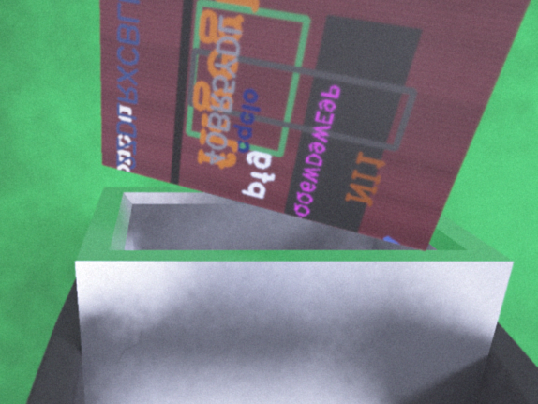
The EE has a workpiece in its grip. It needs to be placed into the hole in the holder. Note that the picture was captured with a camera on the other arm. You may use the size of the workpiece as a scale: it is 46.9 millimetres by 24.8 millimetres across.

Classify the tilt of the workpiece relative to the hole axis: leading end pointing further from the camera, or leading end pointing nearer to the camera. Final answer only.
further
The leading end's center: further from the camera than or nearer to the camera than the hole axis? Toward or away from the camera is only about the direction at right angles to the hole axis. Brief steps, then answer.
Leading end at [273, 169], hole at [269, 216]
Gap along the axis ≈ 12.3 mm
Pushed straight in, it lands at [267, 243]
Its miss has a component of 26.9 px nearer to the camera
Scale that way ≈ 1.81 px/mm
Offset = 26.9 / 1.81 = 14.9 mm
Final answer: nearer
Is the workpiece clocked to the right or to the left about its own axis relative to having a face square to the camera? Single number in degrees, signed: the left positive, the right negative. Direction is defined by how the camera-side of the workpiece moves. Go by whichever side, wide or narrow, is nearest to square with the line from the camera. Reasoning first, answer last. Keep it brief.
Across its leading end, its midline runs from [138, 136] to [431, 208]
Square to the camera, that would run from [128, 146] to [430, 194]
So it's rolled about 11° to the left
Final answer: 11
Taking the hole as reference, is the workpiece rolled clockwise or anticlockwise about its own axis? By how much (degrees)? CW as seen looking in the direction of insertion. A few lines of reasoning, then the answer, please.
Across its leading end, its midline runs from [138, 136] to [431, 208]
Matched to the hole, that would run from [122, 161] to [421, 177]
So it's rolled about 24° clockwise
Final answer: 24° clockwise
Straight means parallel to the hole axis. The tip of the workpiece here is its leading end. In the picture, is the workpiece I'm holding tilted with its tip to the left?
Yes
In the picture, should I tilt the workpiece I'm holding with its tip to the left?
No
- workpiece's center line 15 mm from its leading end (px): [291, 72]
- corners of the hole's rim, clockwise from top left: [132, 194], [381, 194], [448, 245], [122, 245]
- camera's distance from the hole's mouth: 10.8 cm
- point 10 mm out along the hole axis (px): [273, 164]
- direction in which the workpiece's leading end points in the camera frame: [-0.06, 0.79, 0.61]
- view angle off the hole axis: 73°
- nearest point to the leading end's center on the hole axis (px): [274, 151]
